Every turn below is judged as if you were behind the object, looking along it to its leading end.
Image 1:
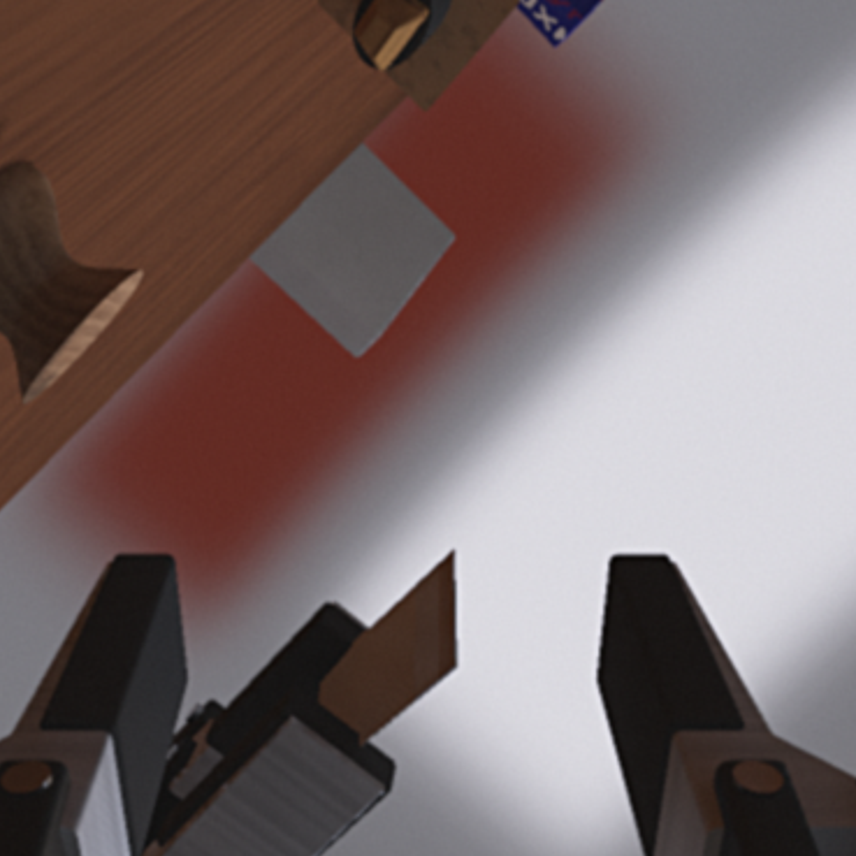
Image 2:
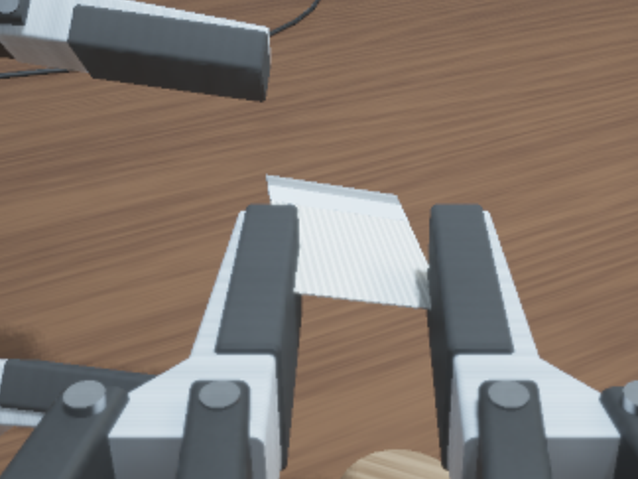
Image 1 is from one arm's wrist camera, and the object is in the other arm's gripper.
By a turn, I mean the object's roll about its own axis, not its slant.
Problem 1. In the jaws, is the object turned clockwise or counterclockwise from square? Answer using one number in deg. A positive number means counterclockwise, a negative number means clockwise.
-15

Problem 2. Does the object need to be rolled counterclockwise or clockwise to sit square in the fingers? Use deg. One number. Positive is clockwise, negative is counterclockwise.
-15
